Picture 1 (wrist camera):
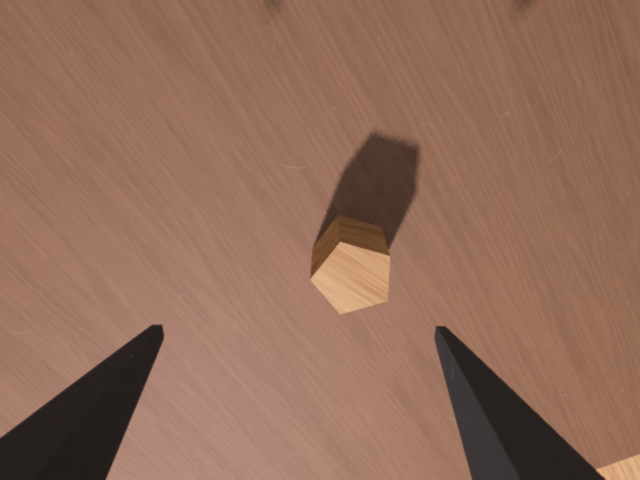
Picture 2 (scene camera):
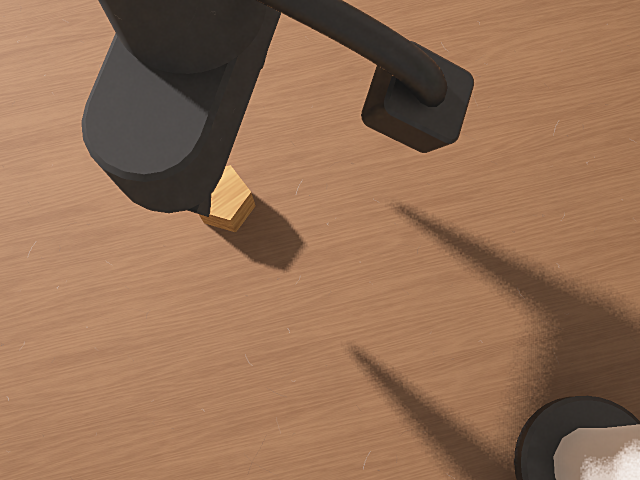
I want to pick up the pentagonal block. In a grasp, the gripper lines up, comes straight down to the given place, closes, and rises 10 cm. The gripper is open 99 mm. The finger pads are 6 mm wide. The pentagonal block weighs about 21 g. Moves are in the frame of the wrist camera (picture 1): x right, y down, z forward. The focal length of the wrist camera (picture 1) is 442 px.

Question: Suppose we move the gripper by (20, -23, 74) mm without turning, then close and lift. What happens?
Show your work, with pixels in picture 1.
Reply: Open fingertips: (250, 258) and (436, 258)
Their height above the table: 6 mm
Way in: clear.
The fingers overlap it by 28 mm from their tips.
Width at the pads: 36 mm
Once gripped, the pads press on it head-on.
Weight: about 21 g
Center of mass: (351, 262), 3 mm horizontally from the middle of where it's gripped
The pads can hold that.
Answer: It's held firmly, and lifts cleanly.

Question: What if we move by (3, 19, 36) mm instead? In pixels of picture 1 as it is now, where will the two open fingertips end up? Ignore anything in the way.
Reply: (198, 356) and (420, 358)

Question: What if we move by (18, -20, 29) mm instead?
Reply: (229, 270) and (459, 271)

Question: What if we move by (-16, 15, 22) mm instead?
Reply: (144, 355) and (382, 357)

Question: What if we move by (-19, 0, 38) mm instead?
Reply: (150, 312) and (369, 314)

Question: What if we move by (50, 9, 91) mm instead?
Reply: (307, 313) and (481, 314)

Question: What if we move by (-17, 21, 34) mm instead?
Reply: (152, 361) and (376, 363)

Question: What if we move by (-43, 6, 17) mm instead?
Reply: (71, 337) and (316, 338)

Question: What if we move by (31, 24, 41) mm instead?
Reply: (261, 364) and (479, 366)
